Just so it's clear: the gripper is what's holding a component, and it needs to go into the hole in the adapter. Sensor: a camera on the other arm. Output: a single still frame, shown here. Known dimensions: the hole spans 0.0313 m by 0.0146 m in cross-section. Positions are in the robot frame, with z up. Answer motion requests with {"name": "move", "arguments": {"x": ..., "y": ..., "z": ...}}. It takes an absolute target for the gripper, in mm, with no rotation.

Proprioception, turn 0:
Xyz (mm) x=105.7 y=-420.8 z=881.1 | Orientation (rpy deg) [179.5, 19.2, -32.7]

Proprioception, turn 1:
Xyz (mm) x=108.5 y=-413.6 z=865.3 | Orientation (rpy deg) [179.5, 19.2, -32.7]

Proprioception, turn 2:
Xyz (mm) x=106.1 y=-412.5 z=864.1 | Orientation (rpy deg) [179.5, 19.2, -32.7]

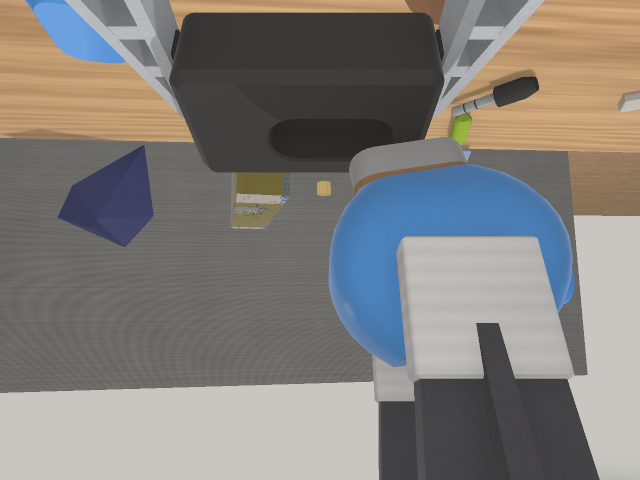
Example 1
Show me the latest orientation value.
[179.5, 19.2, -32.7]
